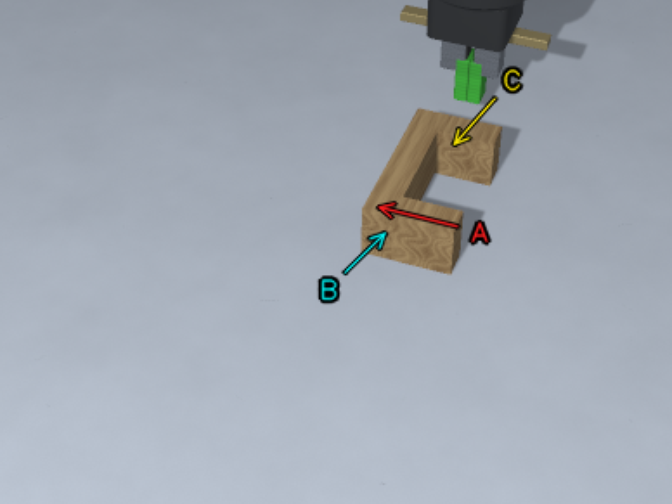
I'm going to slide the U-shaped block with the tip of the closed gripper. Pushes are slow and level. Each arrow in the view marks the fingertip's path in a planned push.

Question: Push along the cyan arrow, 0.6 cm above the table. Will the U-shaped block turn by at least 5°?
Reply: No.
